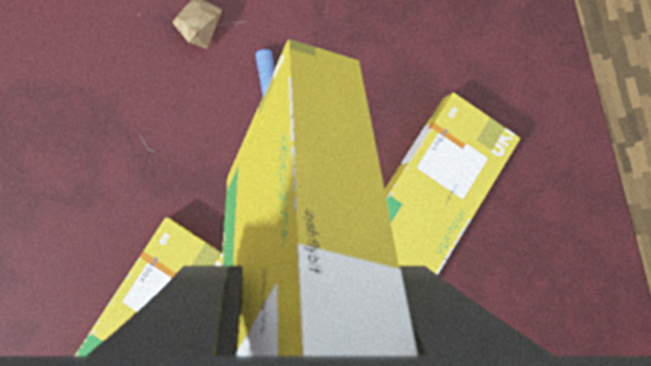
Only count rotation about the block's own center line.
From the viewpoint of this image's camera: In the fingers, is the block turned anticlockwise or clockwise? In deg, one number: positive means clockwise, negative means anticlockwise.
20
